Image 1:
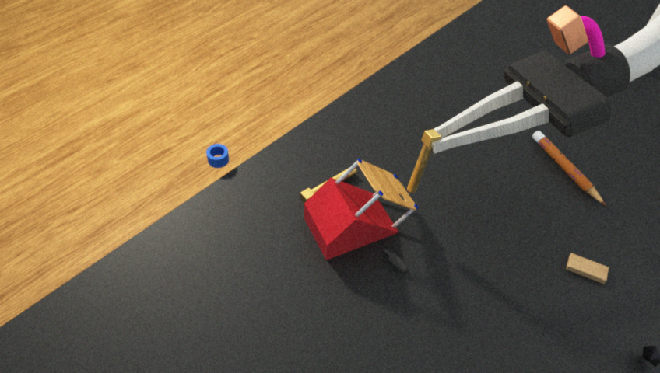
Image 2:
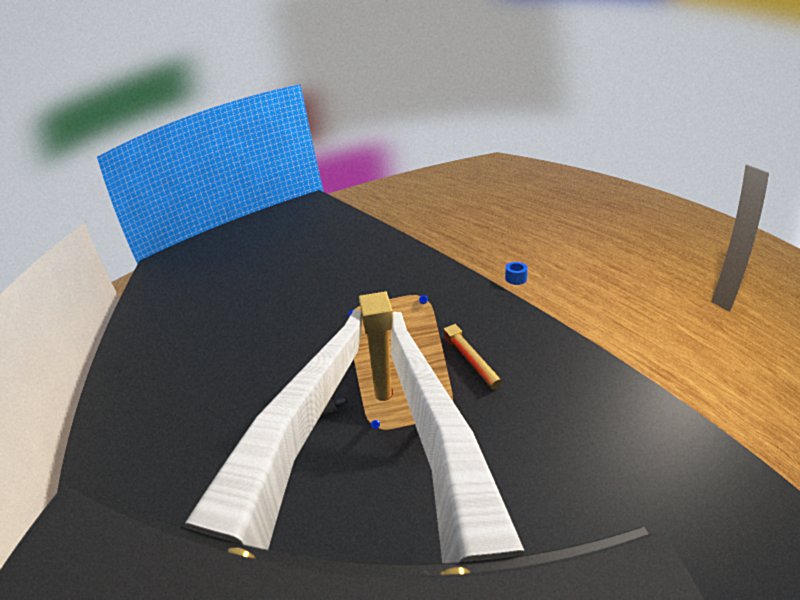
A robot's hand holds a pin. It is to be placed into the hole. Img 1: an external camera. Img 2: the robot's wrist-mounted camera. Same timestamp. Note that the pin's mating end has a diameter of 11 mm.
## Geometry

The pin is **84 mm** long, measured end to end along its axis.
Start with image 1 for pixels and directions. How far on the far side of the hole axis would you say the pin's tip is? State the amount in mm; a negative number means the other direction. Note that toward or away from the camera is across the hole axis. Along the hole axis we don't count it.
0

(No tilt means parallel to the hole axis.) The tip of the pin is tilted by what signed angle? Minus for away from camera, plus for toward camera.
-27°

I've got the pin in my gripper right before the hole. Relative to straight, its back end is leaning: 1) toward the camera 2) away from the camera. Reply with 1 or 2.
1

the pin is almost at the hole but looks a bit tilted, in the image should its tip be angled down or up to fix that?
its tip should be angled up.

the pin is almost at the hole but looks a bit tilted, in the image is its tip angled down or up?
its tip is angled down.
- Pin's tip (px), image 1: (411, 189)
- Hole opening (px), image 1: (402, 197)
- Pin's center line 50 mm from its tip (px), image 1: (423, 157)
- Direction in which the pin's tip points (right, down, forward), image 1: [-0.19, 0.74, 0.65]
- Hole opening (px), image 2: (384, 392)
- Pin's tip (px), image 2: (383, 393)
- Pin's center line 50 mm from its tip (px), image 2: (378, 347)
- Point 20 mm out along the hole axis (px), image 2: (382, 393)
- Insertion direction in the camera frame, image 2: [-0.01, 0.21, 0.98]
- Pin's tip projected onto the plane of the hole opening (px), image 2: (384, 392)
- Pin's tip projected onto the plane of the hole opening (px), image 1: (402, 197)

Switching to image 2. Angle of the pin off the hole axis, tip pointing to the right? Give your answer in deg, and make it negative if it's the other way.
1
